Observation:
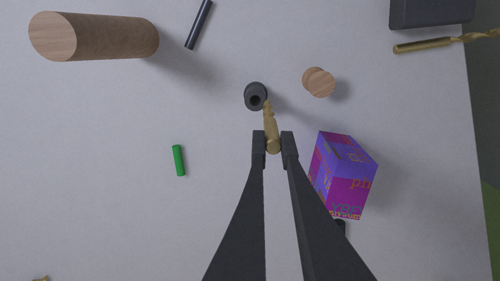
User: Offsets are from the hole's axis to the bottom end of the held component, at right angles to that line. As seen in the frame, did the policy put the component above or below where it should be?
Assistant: Below
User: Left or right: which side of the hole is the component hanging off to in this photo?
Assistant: right
